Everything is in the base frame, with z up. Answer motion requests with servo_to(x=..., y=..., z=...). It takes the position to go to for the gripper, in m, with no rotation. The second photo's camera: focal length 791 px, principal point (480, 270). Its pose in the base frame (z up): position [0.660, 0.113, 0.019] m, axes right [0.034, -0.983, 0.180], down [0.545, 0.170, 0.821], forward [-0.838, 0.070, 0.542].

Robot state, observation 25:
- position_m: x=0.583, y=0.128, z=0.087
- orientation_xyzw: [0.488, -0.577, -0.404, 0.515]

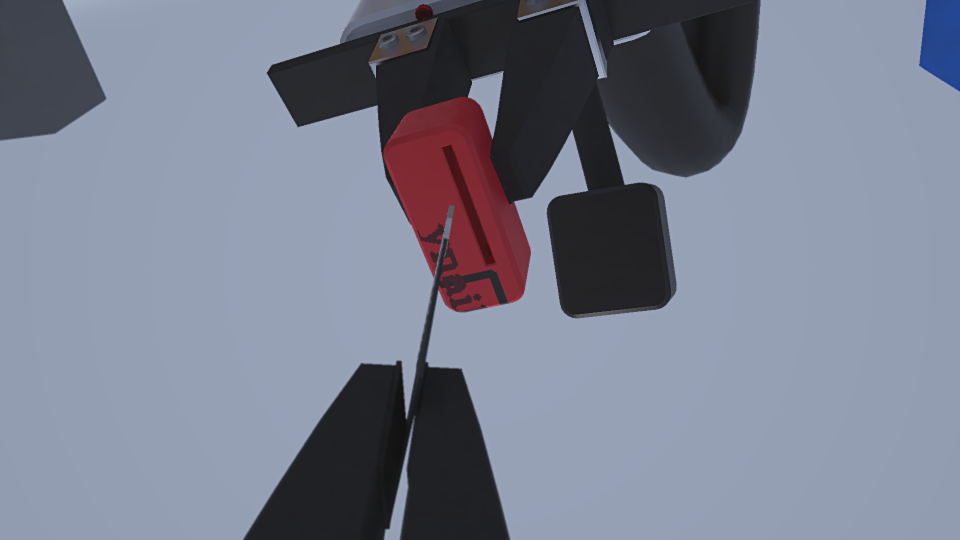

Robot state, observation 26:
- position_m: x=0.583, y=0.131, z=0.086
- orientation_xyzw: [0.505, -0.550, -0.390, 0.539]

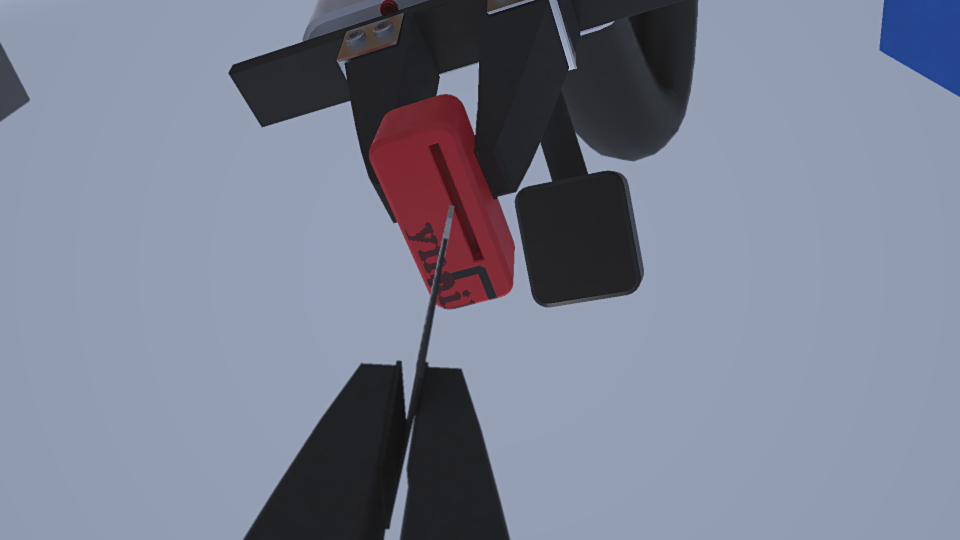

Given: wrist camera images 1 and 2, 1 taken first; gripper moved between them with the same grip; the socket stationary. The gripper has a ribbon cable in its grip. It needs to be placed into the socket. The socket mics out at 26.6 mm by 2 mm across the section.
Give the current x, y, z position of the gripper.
x=0.583, y=0.131, z=0.086
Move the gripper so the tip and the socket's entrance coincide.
servo_to(x=0.555, y=0.128, z=0.089)
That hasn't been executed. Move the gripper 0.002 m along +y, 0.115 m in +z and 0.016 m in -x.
servo_to(x=0.567, y=0.133, z=0.201)
